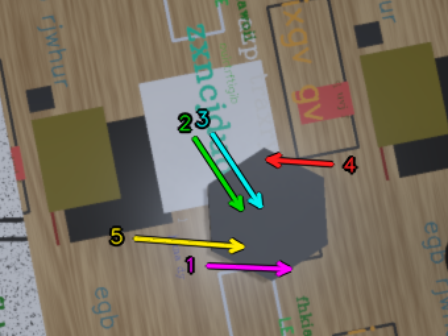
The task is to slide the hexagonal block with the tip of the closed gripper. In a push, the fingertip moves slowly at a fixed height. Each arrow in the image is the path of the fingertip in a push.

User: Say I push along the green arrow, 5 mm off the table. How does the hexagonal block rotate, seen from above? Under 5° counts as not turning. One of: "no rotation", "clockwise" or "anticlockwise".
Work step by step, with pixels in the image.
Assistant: The push goes from (194, 138) to (241, 208).
In the image, it goes mostly down.
The center of mass is at (265, 215).
The push's line passes left of the center of mass.
Pushing down, left of the center of mass, turns it counterclockwise.
Answer: anticlockwise
